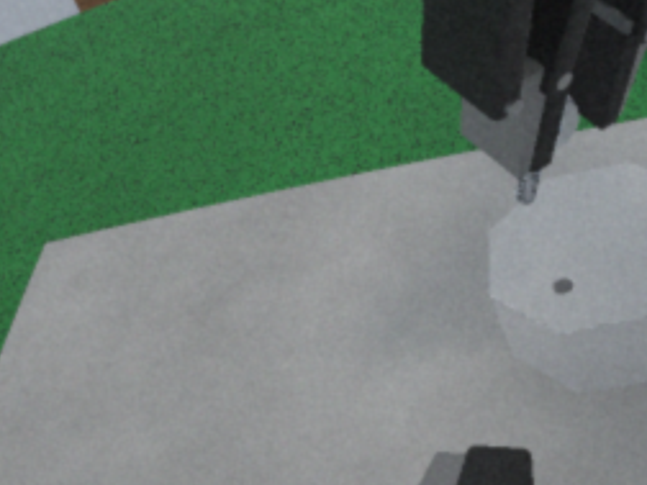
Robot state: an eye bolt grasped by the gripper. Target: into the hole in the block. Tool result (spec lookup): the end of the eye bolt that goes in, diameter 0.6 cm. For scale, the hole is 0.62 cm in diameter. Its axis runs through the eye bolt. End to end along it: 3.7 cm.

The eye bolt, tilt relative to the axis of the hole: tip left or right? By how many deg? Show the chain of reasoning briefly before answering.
Tip at [524, 197]
10 mm back along its center line: [530, 171]
If it were straight, that would be at [516, 169]
The difference has a component of 13.0 px right
At about 3.78 px/mm, that's 13.0 / 3.78 = 3.4 mm
Its back end leans asin(3.4 / 10) = 20° that way, so its tip points left
Final answer: 20 degrees left
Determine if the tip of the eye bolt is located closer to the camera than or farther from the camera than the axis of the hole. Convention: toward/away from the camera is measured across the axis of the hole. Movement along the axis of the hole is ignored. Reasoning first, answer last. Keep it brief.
Tip at [524, 197], hole at [563, 285]
Gap along the axis ≈ 31.7 mm
Pushed straight in, it lands at [548, 276]
Its miss has a component of 12.6 px farther from the camera
Scale that way ≈ 2.43 px/mm
Offset = 12.6 / 2.43 = 5.2 mm
Final answer: farther
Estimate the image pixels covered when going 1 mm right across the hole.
3.4
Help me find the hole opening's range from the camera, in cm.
28.4 cm
